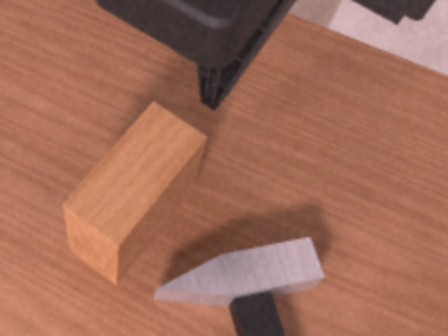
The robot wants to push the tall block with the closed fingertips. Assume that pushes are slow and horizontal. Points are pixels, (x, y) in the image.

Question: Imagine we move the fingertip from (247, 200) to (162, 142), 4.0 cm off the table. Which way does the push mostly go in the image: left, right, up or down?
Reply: left

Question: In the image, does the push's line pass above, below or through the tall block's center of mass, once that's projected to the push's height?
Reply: Above it

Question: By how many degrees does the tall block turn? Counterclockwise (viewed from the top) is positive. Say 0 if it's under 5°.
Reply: 37
